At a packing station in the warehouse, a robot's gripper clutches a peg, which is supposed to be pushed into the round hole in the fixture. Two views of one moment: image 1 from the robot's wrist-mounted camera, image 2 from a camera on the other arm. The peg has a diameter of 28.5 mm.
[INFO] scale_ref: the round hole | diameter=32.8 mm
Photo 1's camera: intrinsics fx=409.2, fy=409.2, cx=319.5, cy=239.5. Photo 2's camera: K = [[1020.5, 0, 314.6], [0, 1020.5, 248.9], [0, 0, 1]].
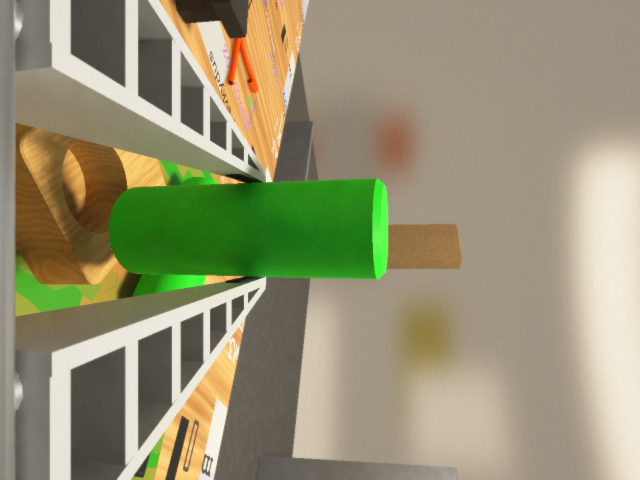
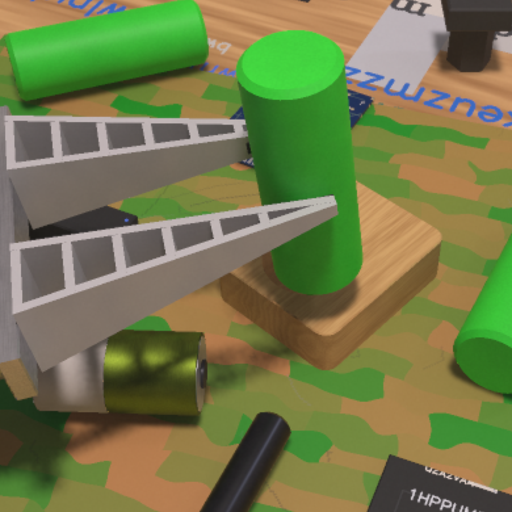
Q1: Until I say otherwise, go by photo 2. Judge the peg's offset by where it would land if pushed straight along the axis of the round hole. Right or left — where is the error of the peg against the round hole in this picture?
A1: Right
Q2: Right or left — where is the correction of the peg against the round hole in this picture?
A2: Left
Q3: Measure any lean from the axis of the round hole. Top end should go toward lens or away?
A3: away
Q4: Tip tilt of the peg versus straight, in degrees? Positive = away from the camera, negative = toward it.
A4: +2°
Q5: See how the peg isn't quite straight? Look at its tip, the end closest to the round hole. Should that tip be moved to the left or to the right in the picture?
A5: Left
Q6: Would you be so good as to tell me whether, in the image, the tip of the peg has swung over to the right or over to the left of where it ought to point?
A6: It has swung 6° over to the right.
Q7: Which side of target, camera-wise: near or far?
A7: Near.
